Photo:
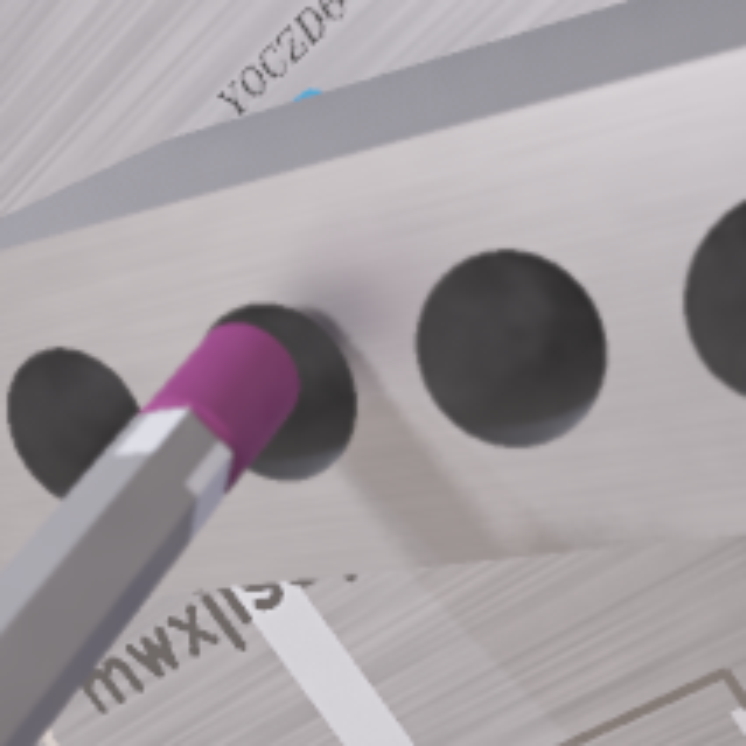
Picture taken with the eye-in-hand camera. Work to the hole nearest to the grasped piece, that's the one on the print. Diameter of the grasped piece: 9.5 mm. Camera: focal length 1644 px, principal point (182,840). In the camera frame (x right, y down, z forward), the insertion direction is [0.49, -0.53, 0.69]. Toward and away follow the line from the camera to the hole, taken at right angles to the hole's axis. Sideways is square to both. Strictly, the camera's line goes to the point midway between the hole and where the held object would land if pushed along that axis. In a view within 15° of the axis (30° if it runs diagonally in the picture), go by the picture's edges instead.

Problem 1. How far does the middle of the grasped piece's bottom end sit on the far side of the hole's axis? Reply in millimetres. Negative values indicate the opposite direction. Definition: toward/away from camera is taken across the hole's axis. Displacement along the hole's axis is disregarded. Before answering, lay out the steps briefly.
Leading end at (251,370), hole at (273,394)
Gap along the axis ≈ 6.6 mm
Pushed straight in, it lands at (286,345)
Its miss has a component of 38.4 px nearer to the camera
Scale that way ≈ 9.68 px/mm
Offset = 38.4 / 9.68 = 4.0 mm
Final answer: -4.0
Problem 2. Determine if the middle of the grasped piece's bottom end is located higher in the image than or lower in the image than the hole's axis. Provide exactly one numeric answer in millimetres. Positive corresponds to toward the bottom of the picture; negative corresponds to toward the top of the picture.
-2.8
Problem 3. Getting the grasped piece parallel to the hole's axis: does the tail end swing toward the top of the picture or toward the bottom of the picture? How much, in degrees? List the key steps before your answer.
Leading end at (251,370)
30 mm back along its center line: (88,571)
If it were straight, that would be at (60,507)
The difference has a component of 67.8 px toward the bottom of the picture
At about 13.95 px/mm, that's 67.8 / 13.95 = 4.9 mm
Its tail end leans asin(4.9 / 30) = 9° that way, so its leading end points toward the top of the picture
Final answer: up, 9°
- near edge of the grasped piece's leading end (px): (281,348)
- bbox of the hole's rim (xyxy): [193, 302, 356, 481]
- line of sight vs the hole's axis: 34°
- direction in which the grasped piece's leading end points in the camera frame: [0.43, -0.67, 0.61]
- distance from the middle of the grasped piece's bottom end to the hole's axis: 4.8 mm
